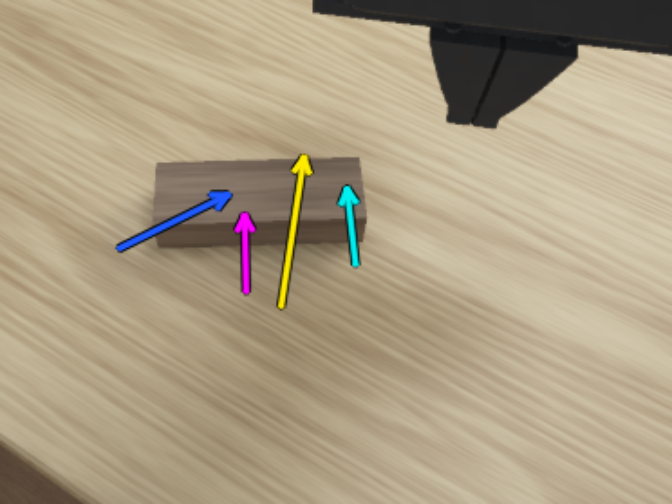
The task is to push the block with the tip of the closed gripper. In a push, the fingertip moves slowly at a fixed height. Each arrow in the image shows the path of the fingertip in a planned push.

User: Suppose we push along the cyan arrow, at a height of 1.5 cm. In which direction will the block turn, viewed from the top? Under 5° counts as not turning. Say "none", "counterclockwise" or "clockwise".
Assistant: counterclockwise
